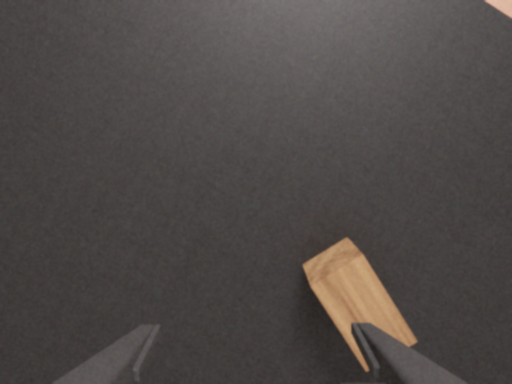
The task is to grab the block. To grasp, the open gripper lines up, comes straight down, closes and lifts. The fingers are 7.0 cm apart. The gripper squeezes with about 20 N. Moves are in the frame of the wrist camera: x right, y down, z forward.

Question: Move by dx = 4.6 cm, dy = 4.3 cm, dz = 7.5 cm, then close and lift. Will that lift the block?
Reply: No.
